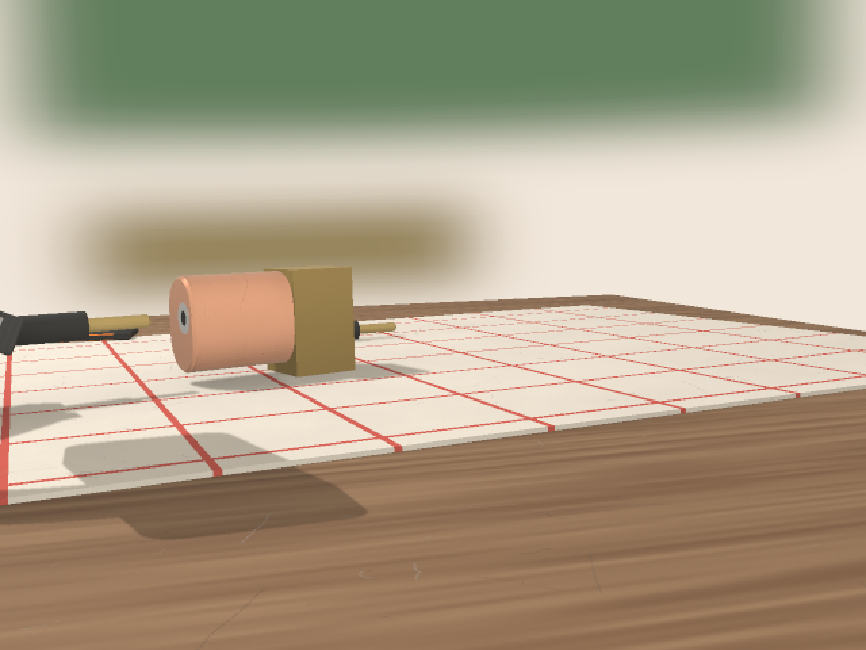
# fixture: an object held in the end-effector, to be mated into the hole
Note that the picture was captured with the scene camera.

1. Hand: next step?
It's lined up and straight, so push it straight in.
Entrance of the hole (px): [183, 318]
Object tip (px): [149, 320]
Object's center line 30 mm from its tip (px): [40, 329]
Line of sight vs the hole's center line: 71°
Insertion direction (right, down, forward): [0.82, -0.08, 0.56]
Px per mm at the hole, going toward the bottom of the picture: 3.3
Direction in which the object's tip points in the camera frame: [0.82, -0.08, 0.56]
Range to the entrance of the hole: 28.3 cm
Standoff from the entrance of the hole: 10.3 mm
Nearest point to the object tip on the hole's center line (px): [149, 321]
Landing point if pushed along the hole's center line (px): [183, 317]
